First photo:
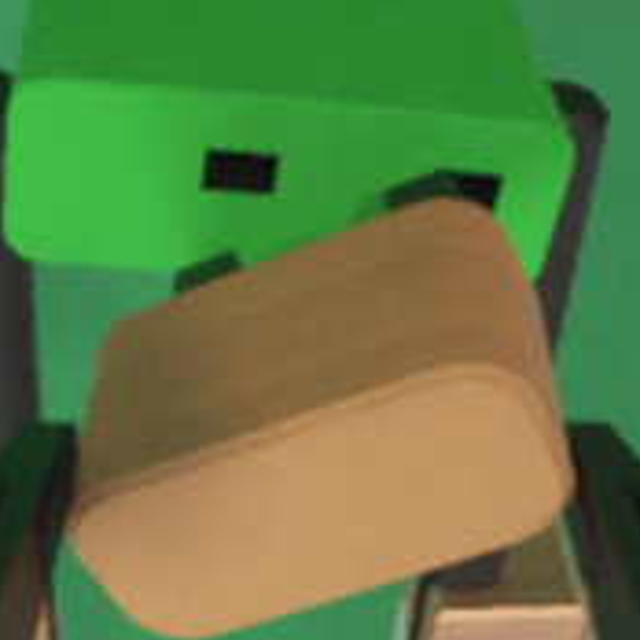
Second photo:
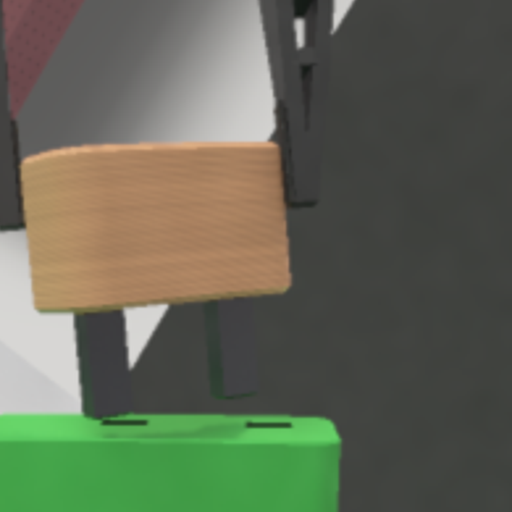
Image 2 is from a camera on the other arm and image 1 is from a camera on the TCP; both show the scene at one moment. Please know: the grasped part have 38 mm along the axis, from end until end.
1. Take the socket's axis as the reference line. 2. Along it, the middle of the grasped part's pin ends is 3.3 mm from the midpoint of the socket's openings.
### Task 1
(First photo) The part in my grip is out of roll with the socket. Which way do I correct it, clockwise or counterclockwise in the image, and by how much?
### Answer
Clockwise, by 33.8°.

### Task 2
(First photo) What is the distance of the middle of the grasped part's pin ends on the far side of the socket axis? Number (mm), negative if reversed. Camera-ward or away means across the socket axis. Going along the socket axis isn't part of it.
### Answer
3

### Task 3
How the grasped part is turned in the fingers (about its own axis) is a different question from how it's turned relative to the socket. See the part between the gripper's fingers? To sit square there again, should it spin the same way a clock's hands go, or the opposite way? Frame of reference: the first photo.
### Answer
It should spin the same way as a clock's hands, by 24.9°.

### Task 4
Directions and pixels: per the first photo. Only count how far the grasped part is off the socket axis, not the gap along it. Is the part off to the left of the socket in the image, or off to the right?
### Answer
It's off to the left.

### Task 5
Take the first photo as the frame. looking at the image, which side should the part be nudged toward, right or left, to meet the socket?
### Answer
right

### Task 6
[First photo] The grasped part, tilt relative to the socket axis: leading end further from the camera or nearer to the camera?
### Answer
further

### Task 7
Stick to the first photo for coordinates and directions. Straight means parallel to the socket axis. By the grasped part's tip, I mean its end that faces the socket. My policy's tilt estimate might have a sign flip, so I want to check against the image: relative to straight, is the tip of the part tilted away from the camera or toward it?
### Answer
The tip is tilted away from the camera.

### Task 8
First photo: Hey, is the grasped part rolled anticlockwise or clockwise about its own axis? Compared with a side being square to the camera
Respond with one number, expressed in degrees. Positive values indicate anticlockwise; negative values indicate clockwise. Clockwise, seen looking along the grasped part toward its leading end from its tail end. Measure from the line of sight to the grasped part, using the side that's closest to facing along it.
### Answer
24.9
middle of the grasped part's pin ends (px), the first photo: (316, 232)
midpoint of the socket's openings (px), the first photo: (353, 181)
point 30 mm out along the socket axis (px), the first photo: (392, 394)
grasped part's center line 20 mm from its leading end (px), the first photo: (316, 366)
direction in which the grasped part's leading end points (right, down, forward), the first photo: [0.00, -0.62, 0.79]
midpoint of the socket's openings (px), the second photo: (196, 423)
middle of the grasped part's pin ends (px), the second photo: (173, 406)
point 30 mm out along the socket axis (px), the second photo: (197, 226)
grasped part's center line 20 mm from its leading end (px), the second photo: (162, 272)
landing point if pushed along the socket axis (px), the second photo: (173, 428)
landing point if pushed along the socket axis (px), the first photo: (313, 212)
